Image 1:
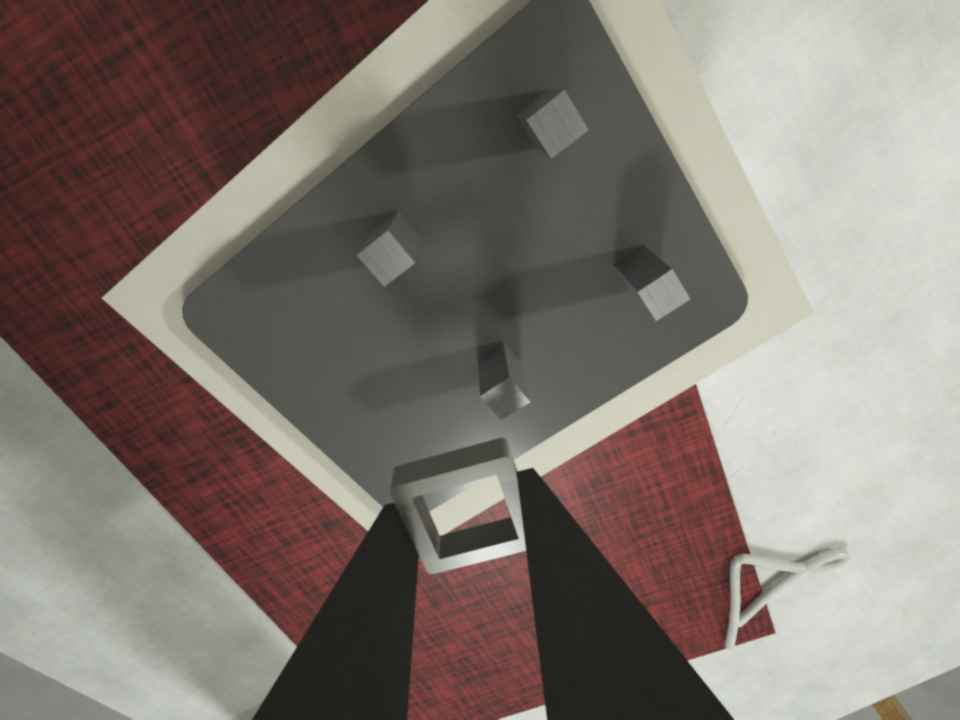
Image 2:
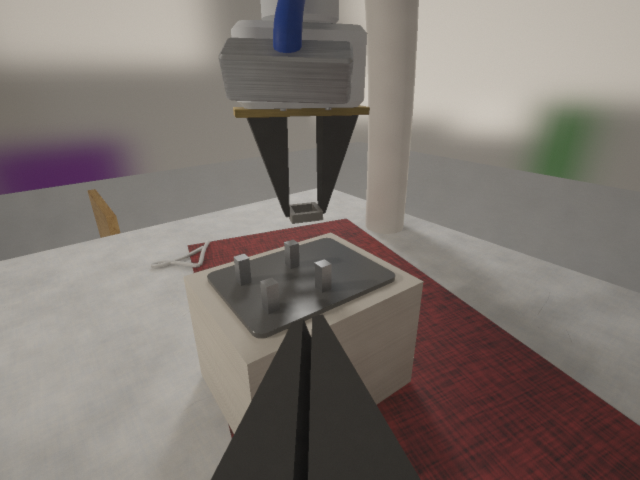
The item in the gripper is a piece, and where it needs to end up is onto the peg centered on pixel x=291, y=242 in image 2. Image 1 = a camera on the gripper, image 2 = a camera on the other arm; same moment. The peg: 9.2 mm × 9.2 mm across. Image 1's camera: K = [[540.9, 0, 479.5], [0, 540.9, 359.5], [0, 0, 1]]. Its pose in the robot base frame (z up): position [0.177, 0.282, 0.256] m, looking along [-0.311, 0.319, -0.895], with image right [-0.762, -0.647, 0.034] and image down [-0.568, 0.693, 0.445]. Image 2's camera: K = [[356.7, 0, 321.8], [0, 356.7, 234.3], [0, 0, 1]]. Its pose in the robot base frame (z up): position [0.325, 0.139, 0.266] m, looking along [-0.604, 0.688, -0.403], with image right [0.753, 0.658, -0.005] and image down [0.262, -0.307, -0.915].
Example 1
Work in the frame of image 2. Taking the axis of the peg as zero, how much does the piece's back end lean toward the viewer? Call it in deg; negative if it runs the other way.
0
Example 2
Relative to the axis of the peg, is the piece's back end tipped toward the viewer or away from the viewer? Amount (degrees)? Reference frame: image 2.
0°
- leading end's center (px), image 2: (304, 216)
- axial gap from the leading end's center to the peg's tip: 0.018 m
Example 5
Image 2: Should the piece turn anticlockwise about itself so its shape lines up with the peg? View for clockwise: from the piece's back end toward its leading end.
yes
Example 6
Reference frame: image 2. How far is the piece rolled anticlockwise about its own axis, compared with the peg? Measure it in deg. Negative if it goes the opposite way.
-20
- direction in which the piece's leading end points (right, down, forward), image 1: [-0.05, -0.44, 0.90]
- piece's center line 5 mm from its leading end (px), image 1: (466, 510)
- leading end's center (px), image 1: (465, 496)
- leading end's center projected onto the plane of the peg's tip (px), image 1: (465, 452)
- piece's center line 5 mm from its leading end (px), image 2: (304, 211)
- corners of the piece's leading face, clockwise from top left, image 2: (285, 213), (315, 209), (323, 220), (291, 224)
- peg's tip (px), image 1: (505, 399)
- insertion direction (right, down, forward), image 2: [0.00, 0.92, 0.40]
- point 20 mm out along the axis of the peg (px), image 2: (290, 220)
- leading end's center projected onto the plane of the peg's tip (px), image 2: (304, 235)
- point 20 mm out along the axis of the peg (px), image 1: (512, 445)
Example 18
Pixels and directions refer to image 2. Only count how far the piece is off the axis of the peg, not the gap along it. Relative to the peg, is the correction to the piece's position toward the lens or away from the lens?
Toward the lens
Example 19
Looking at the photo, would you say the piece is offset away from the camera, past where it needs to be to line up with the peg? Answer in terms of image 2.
Yes
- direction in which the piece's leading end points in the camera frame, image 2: [0.02, 0.91, 0.41]
